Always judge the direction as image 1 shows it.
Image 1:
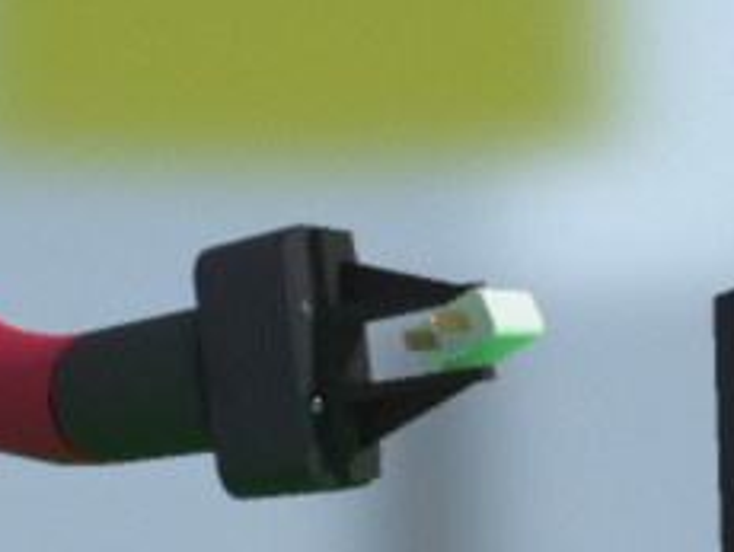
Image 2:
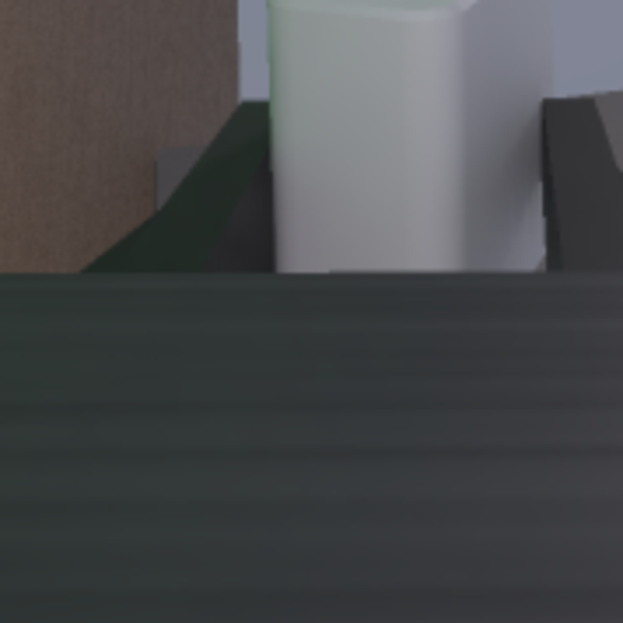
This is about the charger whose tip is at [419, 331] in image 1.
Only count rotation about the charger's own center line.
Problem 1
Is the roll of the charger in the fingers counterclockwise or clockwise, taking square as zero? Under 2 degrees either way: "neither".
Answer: Counterclockwise

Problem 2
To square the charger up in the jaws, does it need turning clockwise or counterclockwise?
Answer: Clockwise
